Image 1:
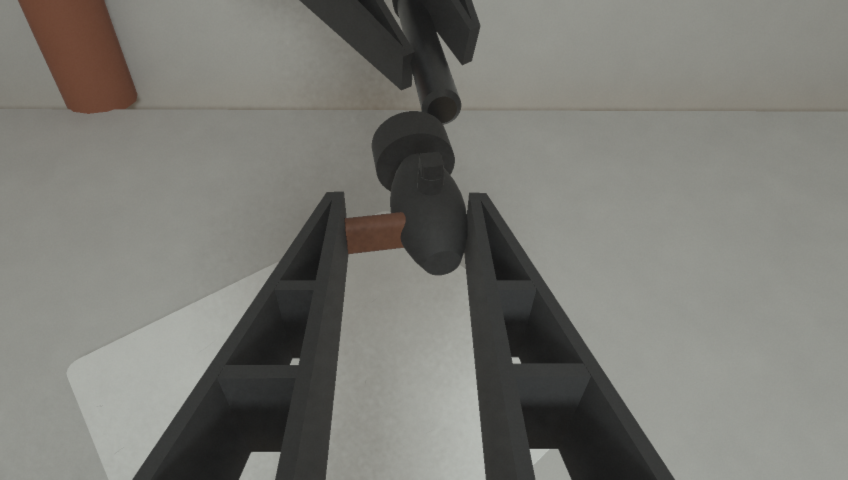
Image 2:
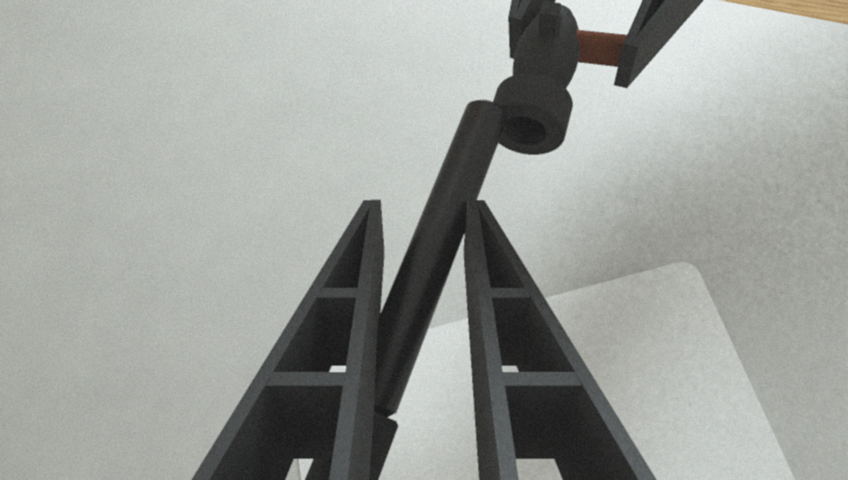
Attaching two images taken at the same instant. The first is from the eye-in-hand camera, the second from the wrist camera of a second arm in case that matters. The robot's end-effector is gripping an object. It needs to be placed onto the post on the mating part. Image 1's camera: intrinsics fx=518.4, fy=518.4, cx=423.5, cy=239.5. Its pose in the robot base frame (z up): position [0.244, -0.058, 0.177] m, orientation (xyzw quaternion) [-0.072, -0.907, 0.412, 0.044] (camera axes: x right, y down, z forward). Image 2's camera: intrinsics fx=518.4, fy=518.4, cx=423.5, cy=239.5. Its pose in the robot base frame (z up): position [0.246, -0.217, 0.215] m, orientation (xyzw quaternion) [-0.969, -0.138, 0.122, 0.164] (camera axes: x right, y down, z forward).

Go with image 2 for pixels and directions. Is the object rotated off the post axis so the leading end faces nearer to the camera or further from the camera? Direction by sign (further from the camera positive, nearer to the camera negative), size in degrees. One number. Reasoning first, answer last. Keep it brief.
Leading end at (524, 131)
30 mm back along its center line: (553, 31)
If it were straight, that would be at (562, 25)
The difference has a component of 8.0 px further from the camera
At about 3.27 px/mm, that's 8.0 / 3.27 = 2.4 mm
Its rear end leans asin(2.4 / 30) = 5° that way, so its leading end points nearer to the camera
So: -5
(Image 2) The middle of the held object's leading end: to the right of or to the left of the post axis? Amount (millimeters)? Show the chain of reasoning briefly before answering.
Leading end at (524, 131), post at (487, 109)
Gap along the axis ≈ 1.5 mm
Pushed straight on, it lands at (522, 136)
Its miss has a component of 42.1 px to the right
Scale that way ≈ 4.81 px/mm
Offset = 42.1 / 4.81 = 8.8 mm
So: 8.8 mm right
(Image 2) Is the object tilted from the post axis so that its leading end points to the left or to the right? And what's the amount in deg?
3° right
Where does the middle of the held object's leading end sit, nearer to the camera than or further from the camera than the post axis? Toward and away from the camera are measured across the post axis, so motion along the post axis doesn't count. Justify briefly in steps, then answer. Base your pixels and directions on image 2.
Image 2: leading end at (524, 131), post at (487, 109)
Image 1: leading end at (409, 142), post at (442, 110)
Let g be the gap along the axis, d the offset away from image 2's camera, and s the offset to the right in image 2
s ≈ 8.7 mm
In image 2 it looks -1.3 mm out along the axis: 0.83 g - 0.56 d + 0.03 s = -1.3
In image 1 it looks 4.6 mm out along the axis: 0.52 g + 0.85 d - 0.05 s = 4.6
Solving: g = 1.5 mm, d = 5.0 mm
So: Further
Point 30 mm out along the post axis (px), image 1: (468, 197)
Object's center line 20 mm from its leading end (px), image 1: (426, 204)
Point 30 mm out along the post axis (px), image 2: (530, 2)
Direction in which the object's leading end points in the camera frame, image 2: [-0.31, 0.87, -0.40]
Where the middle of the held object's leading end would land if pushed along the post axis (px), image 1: (408, 139)
